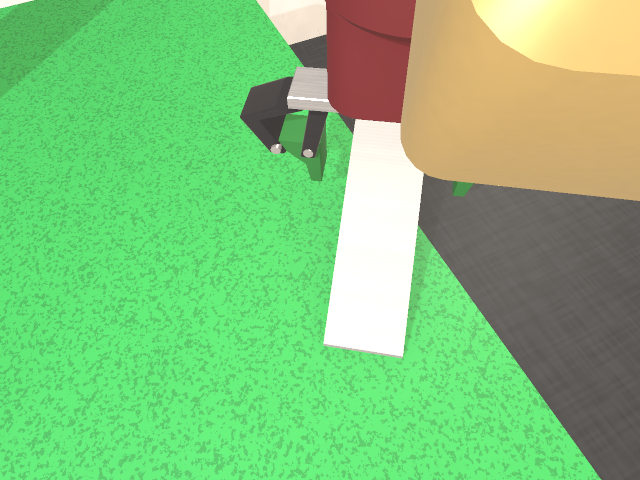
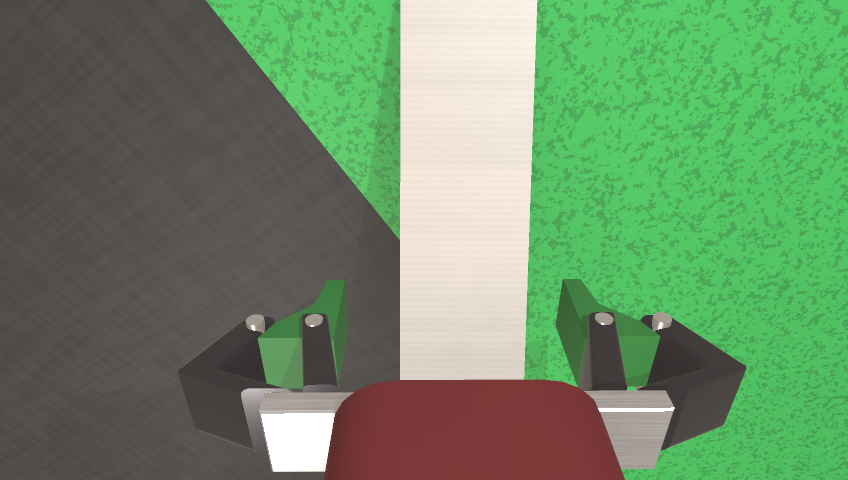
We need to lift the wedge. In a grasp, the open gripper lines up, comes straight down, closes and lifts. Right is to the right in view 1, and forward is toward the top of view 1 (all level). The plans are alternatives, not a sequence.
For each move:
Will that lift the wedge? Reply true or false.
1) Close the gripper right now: true
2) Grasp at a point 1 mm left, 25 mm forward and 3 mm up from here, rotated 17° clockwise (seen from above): false
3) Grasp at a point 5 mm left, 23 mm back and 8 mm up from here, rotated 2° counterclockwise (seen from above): true
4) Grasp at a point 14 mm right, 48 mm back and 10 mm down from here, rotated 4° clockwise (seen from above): false
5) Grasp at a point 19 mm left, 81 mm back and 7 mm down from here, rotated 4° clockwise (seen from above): false
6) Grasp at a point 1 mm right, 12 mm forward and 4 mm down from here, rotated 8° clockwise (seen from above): true
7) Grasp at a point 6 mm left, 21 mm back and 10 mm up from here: true
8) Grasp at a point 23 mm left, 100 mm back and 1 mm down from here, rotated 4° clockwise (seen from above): false
